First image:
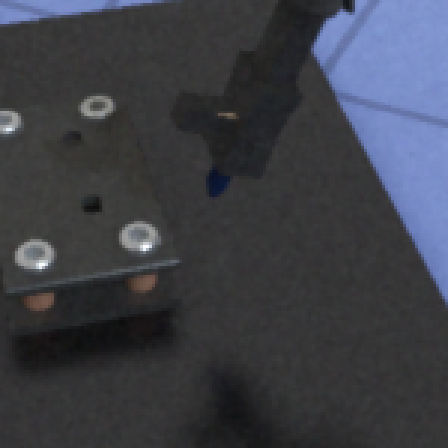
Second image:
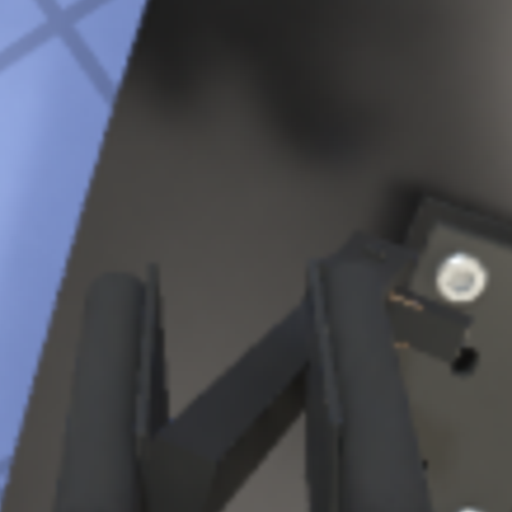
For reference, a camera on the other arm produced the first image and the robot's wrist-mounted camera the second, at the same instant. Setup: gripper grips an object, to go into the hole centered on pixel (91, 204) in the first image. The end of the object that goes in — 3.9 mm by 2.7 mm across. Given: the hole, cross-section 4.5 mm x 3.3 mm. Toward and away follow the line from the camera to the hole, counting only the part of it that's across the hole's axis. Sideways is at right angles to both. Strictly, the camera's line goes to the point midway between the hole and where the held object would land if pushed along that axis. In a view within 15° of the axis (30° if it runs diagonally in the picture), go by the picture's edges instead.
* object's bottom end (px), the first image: (211, 194)
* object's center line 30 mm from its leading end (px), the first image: (285, 44)
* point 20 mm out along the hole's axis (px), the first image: (85, 108)
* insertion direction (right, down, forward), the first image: [0.02, 0.83, 0.55]
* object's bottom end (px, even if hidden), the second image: (387, 266)
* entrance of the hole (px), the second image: (465, 362)
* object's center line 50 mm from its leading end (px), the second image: (253, 407)
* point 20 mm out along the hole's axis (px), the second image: (495, 442)
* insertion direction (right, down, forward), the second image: [-0.04, -0.54, 0.84]
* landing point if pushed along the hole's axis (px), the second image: (378, 237)
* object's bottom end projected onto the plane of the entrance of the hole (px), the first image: (211, 237)

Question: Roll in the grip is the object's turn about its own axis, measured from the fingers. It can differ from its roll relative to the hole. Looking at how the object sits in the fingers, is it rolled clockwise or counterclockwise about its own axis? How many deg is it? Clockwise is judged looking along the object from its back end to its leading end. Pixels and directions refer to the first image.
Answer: Can't tell exactly from this view: somewhere between 36° clockwise and 3° counterclockwise. I'd look again from closer, or from another side.

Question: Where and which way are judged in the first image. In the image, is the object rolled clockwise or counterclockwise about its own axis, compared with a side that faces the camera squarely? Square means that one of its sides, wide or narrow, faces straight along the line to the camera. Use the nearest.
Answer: counterclockwise

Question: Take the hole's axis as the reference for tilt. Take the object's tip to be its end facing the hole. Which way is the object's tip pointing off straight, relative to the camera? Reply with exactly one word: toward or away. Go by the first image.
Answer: toward

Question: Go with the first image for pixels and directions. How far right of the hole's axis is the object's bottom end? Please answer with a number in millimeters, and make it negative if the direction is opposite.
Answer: +19.4

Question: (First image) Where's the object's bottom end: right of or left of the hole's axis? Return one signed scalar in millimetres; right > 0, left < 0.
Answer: +19.4

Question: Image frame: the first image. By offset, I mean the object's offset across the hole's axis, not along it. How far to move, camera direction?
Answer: 9.0 mm away from the camera.

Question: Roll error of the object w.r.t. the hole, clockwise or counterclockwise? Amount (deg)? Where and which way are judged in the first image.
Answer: Hard to tell from this view: probably between 9° clockwise and 29° counterclockwise. I'd look again from closer, or from another side.

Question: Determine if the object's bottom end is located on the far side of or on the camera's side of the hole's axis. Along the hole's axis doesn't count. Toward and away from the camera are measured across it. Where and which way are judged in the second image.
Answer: camera's side

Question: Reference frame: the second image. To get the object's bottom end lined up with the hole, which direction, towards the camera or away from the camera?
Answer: away
